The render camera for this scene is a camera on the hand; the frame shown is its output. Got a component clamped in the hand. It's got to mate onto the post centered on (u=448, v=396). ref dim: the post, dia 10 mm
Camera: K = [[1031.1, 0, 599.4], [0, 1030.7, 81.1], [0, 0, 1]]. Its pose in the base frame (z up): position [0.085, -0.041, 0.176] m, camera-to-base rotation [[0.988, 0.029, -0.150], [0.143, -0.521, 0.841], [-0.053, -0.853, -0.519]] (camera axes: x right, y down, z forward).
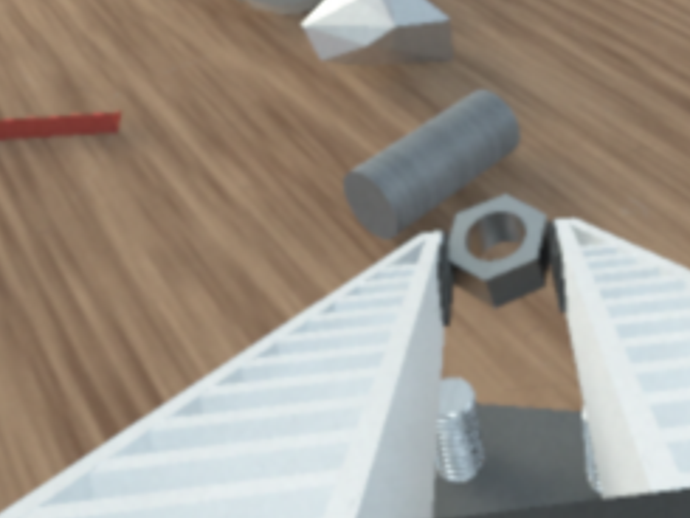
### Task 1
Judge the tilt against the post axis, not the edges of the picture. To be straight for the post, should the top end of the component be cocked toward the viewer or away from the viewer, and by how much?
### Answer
Away from the viewer, 10°
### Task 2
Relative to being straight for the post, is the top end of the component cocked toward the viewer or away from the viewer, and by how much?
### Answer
Toward the viewer, 10°
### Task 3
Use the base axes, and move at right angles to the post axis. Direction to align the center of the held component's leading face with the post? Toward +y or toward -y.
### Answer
-y
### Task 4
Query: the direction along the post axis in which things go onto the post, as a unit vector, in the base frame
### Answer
[0.00, 0.00, -1.00]
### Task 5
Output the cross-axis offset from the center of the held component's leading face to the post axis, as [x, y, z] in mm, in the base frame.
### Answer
[-13.5, -3.5, 0.0]
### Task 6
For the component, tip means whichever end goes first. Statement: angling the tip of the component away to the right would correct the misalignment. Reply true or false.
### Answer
false
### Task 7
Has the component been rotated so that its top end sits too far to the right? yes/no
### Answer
no
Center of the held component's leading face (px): [505, 265]
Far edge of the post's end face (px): [446, 377]
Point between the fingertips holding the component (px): [500, 252]
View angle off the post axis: 43°
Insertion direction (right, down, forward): [0.05, 0.85, 0.52]
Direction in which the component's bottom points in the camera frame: [0.14, 0.73, 0.67]
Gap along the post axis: 30.6 mm
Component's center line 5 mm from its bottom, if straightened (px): [502, 244]
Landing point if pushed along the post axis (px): [521, 387]
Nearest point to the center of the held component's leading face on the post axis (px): [426, 275]
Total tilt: 12°
